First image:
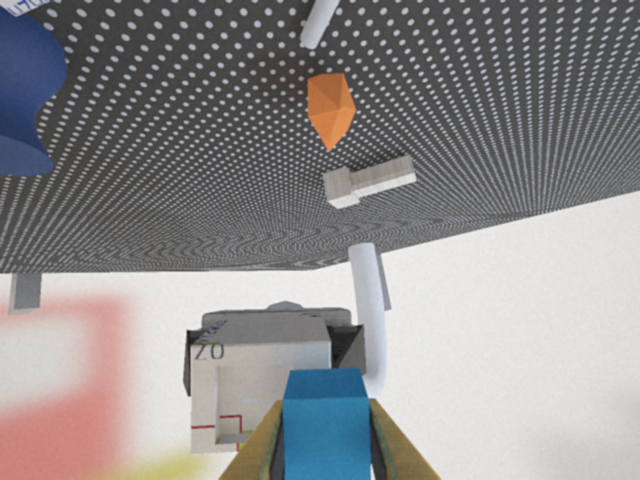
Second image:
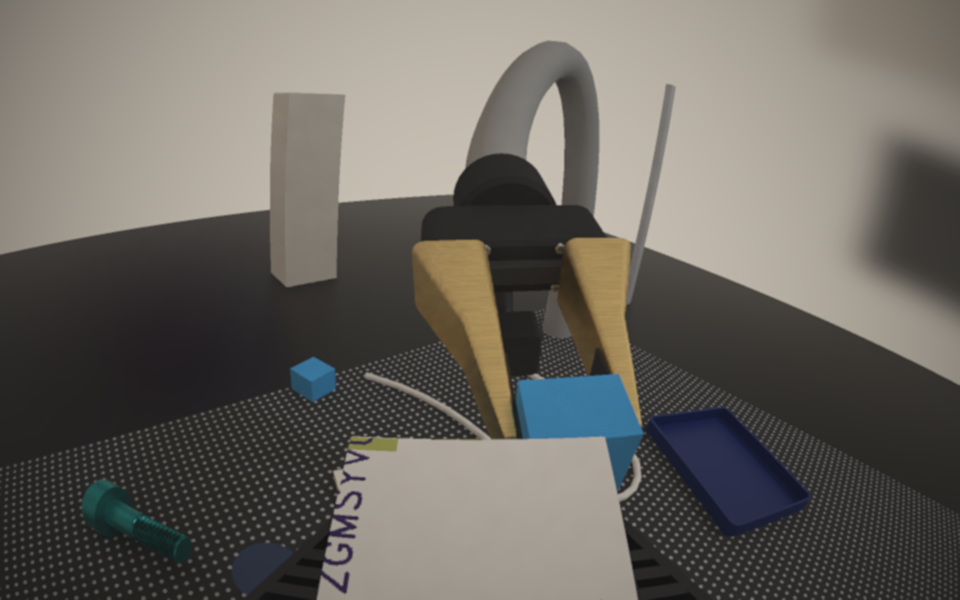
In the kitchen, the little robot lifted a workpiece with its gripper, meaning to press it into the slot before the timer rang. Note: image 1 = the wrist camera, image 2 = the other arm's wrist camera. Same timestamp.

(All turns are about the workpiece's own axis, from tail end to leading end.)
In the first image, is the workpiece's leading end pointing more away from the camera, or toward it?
Away
